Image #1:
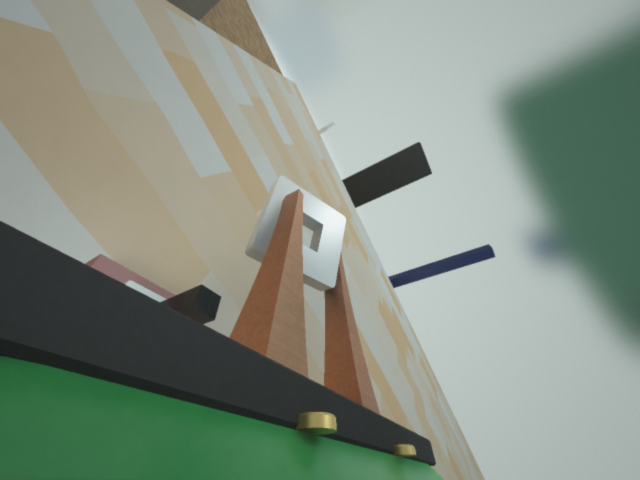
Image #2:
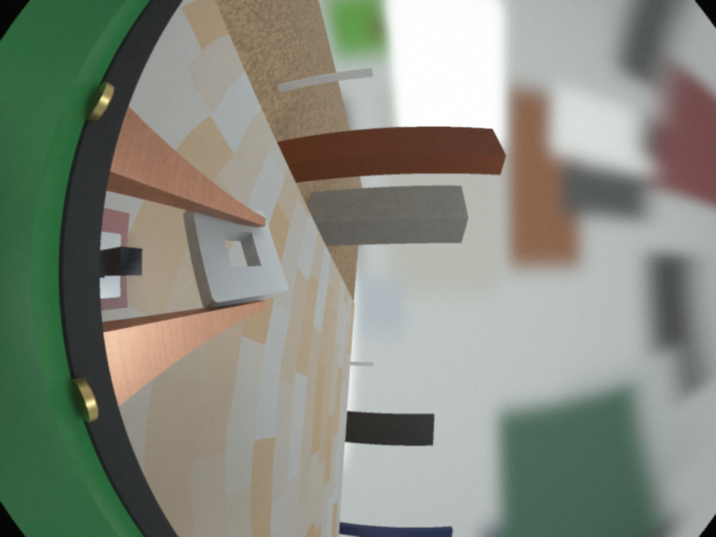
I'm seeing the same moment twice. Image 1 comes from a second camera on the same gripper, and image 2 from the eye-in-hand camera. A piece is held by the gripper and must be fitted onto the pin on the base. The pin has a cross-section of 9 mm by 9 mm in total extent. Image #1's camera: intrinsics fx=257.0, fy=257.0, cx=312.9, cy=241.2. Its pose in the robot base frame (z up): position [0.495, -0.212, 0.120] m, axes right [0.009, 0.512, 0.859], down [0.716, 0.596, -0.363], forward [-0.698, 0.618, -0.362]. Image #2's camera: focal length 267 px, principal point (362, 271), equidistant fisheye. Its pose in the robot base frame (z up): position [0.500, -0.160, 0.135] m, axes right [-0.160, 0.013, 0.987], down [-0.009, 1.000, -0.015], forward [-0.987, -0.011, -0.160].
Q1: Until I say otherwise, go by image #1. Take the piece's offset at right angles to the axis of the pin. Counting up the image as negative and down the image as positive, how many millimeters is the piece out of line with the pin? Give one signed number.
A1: -8 mm

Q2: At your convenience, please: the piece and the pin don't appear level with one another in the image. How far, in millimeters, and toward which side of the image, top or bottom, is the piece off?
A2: Toward the top, 8 mm

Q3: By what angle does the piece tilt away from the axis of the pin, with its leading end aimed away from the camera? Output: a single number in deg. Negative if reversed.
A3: 27

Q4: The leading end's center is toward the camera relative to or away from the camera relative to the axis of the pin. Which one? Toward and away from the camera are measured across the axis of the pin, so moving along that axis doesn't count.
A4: away
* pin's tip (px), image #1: (208, 302)
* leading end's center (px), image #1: (296, 236)
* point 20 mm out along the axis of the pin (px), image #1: (254, 283)
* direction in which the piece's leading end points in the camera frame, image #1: [-0.57, 0.35, 0.74]
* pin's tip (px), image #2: (131, 261)
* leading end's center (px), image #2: (231, 257)
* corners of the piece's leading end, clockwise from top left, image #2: (182, 211), (253, 219), (277, 296), (203, 310)
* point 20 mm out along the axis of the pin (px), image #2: (166, 258)
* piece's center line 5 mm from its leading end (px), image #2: (240, 249)
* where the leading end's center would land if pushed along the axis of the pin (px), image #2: (158, 261)
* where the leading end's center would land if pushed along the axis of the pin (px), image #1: (216, 272)

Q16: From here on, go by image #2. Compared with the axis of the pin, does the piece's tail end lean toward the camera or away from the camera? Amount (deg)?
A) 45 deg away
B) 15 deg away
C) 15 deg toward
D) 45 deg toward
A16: C

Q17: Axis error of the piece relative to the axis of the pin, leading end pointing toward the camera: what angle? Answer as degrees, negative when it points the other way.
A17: -15
